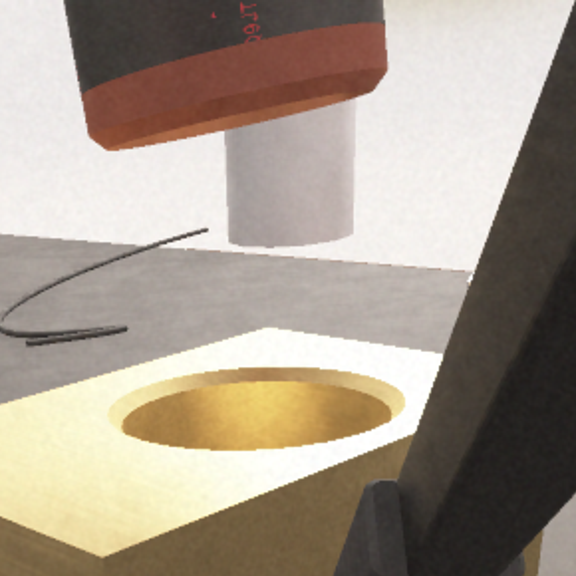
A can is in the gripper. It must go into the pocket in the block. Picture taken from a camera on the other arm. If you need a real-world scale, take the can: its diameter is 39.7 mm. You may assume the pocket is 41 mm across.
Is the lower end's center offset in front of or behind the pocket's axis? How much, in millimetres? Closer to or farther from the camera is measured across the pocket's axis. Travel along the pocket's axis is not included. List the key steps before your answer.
Lower end at x=237, y=121, pocket at x=254, y=404
Gap along the axis ≈ 38.5 mm
Pushed straight in, it lands at x=242, y=409
Its miss has a component of 4.4 px toward the viewer
Scale that way ≈ 1.86 px/mm
Offset = 4.4 / 1.86 = 2.4 mm
Final answer: In front, 2.4 mm

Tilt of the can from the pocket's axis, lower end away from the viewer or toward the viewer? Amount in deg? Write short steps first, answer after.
If it were straight, the can would be seen about 87° from end-on
It's seen about 92° from end-on
Its back end leans 92 - 87 = 5° away from the viewer, so its lower end points toward the viewer
Final answer: Toward, 5 degrees

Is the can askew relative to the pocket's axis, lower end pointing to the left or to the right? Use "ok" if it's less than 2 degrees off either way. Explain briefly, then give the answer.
Lower end at x=237, y=121
10 mm back along its center line: x=226, y=36
If it were straight, that would be at x=235, y=34
The difference has a component of 9.9 px to the left
At about 7.81 px/mm, that's 9.9 / 7.81 = 1.3 mm
Its back end leans asin(1.3 / 10) = 7° that way, so its lower end points to the right
Final answer: Right
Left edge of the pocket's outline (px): x=121, y=410
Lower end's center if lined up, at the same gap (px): x=251, y=119
